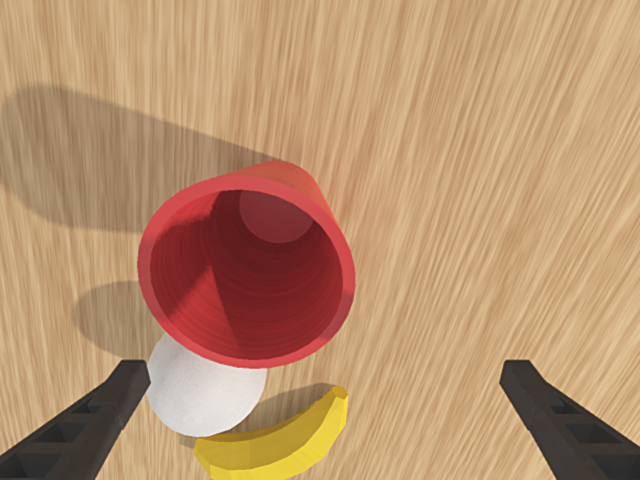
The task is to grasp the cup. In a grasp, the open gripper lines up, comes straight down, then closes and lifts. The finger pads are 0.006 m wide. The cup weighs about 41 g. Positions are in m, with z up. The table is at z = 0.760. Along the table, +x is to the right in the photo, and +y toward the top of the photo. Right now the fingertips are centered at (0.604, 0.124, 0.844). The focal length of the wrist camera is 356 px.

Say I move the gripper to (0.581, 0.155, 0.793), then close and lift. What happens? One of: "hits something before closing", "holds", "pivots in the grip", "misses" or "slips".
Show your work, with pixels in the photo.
Open fingertips: (135, 210) and (394, 209)
Their height above the table: 0.033 m
Way in: clear.
The fingers overlap it by 0.043 m from their tips.
Width at the pads: 0.057 m
Once gripped, the pads press on it about 10° from head-on.
Weight: about 41 g
Center of mass: (267, 233), 0.008 m horizontally from the middle of where it's gripped
The pads can hold that.
Answer: holds

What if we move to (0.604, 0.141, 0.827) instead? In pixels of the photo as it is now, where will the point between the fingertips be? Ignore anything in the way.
(324, 289)

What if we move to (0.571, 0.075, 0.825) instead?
(236, 435)

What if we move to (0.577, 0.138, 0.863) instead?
(199, 384)
